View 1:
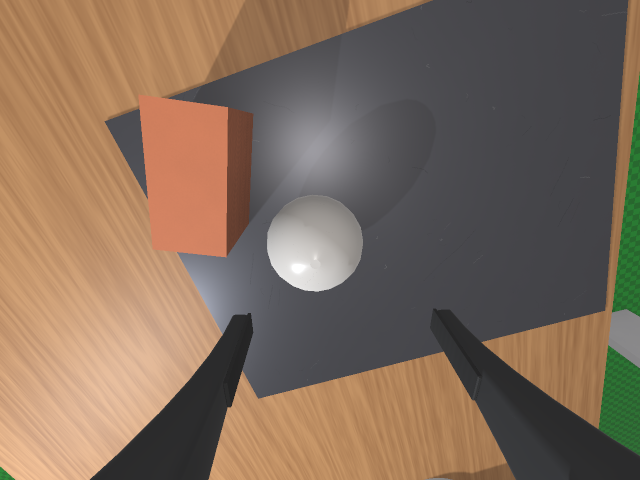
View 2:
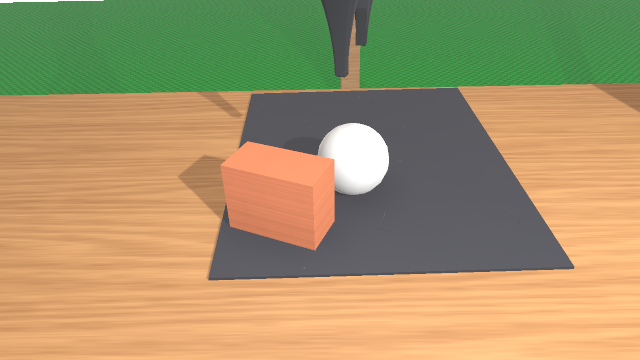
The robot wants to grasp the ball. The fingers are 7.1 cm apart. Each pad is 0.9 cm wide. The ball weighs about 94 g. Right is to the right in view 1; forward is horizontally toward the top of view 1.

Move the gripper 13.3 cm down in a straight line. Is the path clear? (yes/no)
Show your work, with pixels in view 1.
Path of the gripper's tip: (342, 320) to (326, 219)
Height above the table: 12.6 cm to -0.7 cm
After 7.2 cm, a finger hits the ball at (274, 256).
Answer: no
